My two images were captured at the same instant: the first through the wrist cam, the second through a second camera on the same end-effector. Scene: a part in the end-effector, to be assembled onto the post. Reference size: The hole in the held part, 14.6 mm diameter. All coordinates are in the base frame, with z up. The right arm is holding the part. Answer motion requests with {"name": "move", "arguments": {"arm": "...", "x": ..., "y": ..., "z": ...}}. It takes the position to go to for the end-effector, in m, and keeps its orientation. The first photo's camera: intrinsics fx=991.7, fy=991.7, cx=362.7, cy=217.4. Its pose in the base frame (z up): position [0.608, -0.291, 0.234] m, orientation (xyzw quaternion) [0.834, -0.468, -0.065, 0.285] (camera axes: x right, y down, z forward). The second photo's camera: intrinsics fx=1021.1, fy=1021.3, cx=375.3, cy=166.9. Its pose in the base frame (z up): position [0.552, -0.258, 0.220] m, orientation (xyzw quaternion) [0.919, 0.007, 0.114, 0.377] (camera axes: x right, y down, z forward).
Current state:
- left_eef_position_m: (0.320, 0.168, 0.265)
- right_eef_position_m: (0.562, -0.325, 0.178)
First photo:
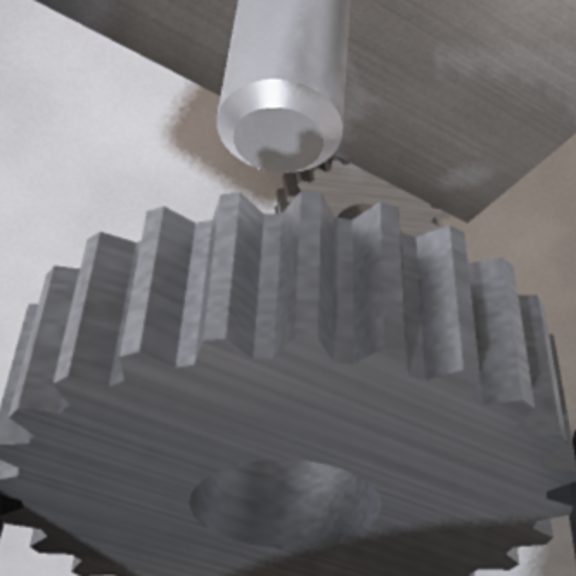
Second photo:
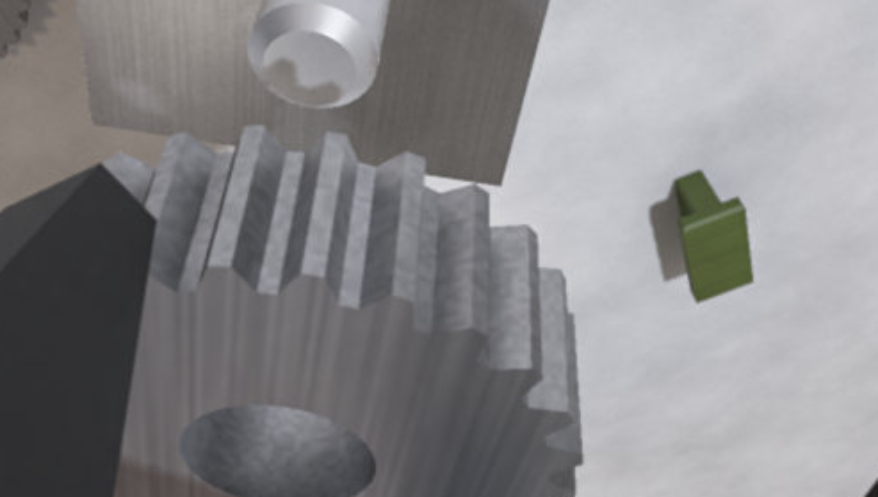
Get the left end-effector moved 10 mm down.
{"name": "move", "arguments": {"arm": "left", "x": 0.320, "y": 0.168, "z": 0.255}}
